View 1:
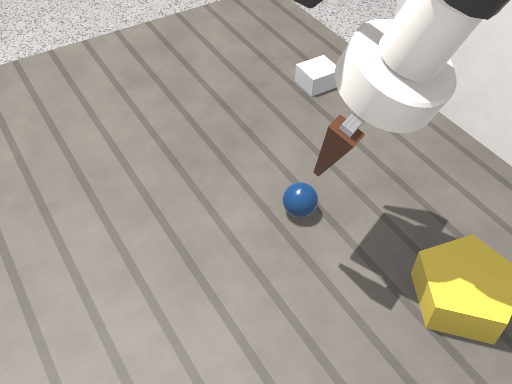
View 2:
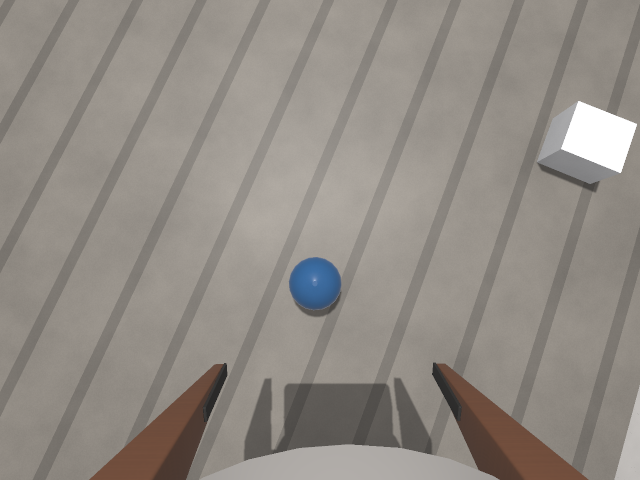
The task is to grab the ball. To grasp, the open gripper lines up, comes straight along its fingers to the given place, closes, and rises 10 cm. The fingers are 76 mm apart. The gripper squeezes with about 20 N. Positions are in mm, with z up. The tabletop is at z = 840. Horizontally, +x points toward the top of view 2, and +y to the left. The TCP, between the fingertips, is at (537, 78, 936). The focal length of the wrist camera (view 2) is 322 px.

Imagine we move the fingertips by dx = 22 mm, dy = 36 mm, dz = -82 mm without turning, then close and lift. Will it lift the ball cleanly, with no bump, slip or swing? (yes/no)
no
